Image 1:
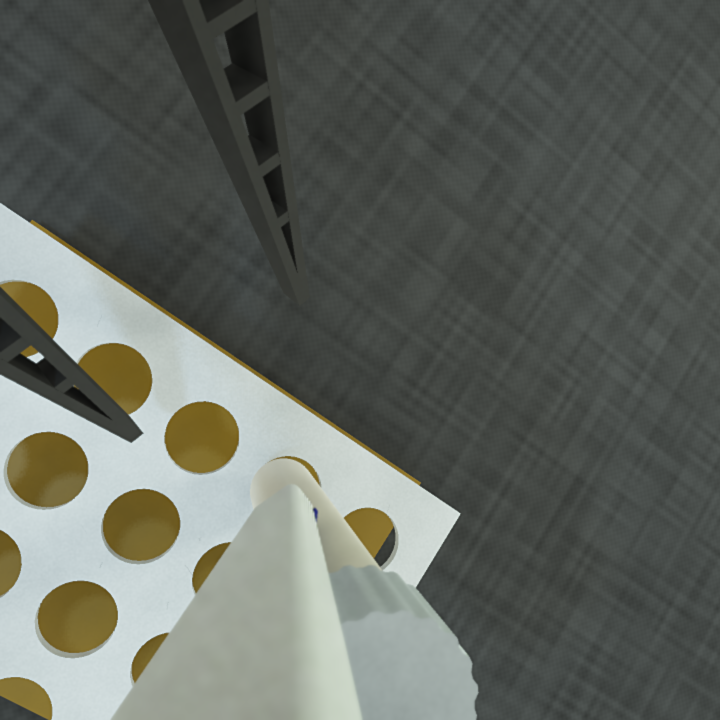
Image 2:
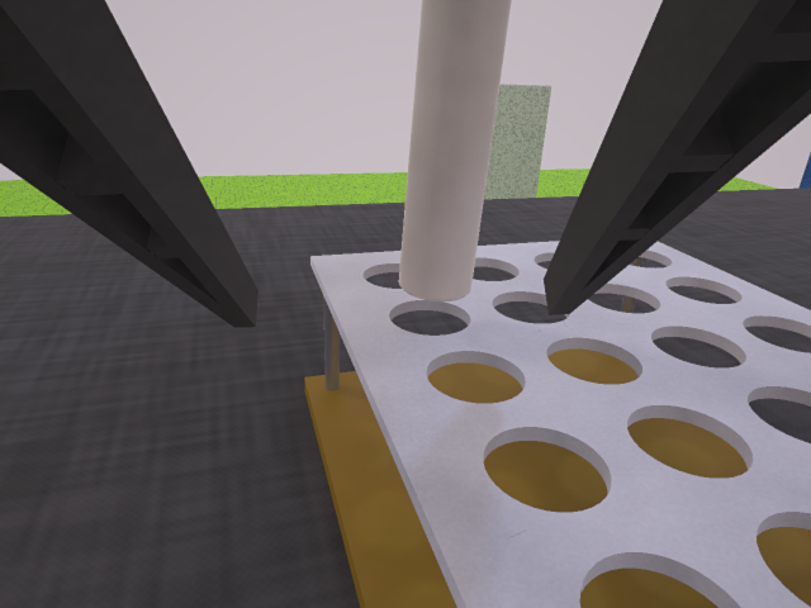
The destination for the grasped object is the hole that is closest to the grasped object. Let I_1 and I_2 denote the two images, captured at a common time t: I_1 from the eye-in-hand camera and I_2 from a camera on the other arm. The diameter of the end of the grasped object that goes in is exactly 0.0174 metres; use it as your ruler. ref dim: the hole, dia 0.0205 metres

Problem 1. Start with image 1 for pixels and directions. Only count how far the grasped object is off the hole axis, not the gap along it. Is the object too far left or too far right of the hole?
left
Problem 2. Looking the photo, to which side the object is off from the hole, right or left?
Left
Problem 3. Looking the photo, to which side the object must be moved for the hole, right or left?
Right
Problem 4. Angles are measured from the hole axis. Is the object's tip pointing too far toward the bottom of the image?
No
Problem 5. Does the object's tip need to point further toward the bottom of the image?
Yes
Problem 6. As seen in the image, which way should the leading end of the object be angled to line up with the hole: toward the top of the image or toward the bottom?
bottom
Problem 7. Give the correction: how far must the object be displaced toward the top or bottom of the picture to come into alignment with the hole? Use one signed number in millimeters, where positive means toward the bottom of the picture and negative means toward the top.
+3 mm
